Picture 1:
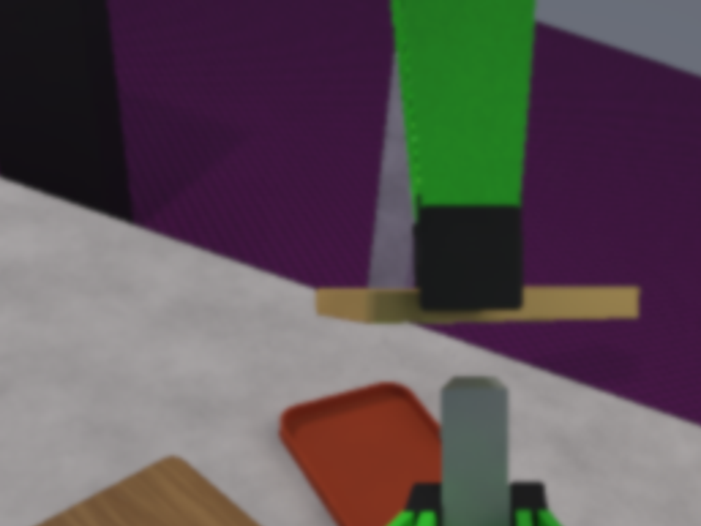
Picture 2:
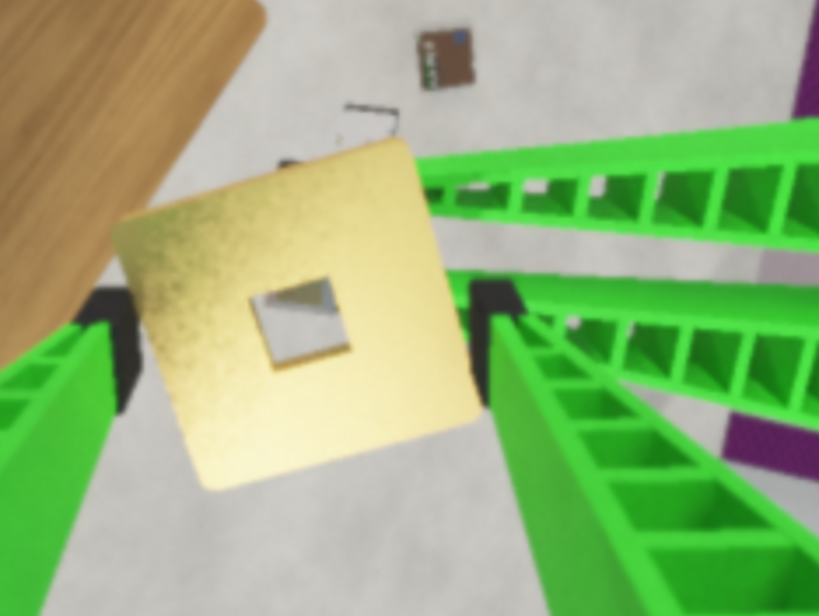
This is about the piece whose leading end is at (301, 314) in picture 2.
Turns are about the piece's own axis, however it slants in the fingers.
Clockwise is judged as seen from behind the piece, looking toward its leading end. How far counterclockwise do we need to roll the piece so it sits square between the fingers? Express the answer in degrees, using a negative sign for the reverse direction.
-15

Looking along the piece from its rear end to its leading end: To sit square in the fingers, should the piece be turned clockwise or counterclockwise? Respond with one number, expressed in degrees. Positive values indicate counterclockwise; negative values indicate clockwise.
-15

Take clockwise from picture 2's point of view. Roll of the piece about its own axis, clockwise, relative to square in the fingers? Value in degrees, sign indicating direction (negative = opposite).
-15
